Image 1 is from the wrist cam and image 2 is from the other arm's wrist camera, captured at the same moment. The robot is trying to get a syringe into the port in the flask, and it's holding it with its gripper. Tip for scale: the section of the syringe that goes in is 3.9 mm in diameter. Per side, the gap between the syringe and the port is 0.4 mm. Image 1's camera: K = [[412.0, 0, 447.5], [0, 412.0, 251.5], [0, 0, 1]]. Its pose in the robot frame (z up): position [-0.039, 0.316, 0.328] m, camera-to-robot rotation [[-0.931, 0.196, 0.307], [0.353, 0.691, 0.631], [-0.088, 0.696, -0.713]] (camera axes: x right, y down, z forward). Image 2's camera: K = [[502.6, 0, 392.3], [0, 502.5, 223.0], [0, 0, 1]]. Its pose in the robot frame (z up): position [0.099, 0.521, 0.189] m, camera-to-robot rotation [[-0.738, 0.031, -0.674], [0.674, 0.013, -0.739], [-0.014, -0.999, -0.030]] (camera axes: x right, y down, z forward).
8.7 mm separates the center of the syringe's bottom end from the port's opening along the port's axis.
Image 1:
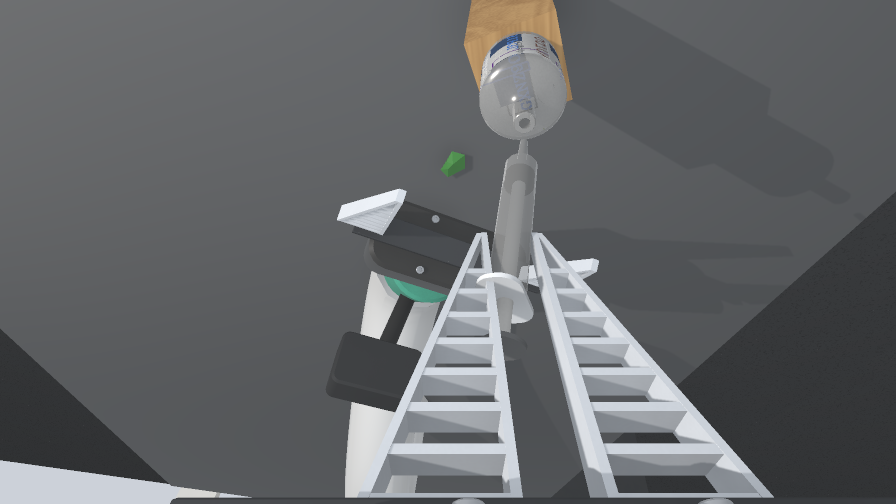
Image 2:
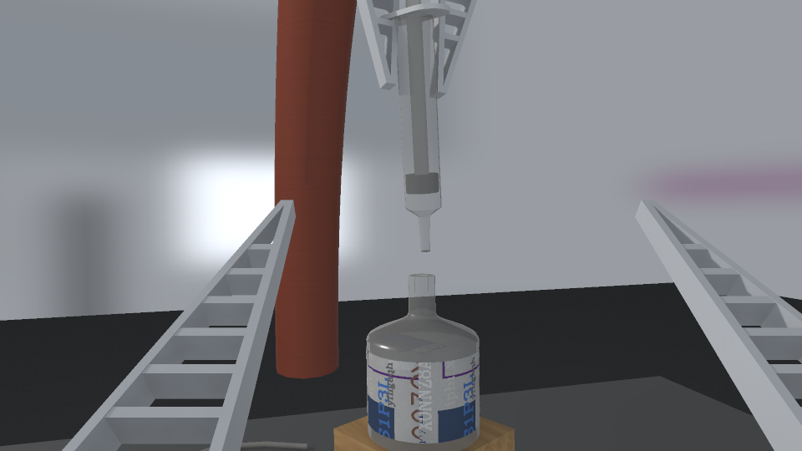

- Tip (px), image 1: (524, 142)
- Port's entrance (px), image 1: (524, 123)
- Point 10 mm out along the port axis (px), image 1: (525, 135)
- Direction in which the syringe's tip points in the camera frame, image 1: [0.19, -0.77, 0.61]
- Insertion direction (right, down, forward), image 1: [0.09, -0.70, 0.71]
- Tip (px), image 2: (425, 251)
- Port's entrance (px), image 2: (421, 275)
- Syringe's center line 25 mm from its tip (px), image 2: (422, 178)
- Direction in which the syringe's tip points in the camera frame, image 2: [0.06, 0.98, 0.18]
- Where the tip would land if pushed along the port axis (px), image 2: (425, 276)
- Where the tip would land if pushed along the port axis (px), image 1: (523, 131)

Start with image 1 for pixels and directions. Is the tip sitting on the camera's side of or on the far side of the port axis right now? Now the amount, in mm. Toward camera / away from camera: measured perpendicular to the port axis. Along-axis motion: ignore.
3.7 mm to the far side

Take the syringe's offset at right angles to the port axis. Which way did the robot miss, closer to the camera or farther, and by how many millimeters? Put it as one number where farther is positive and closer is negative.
+3.7 mm

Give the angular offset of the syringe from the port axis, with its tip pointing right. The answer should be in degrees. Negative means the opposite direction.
7

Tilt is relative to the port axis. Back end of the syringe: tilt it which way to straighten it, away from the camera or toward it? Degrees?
Toward the camera, 6°

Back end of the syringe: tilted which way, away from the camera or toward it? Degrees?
Away from the camera, 6°

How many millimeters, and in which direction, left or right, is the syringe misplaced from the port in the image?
0.9 mm, left

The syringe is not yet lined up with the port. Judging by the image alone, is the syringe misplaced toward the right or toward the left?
Toward the left
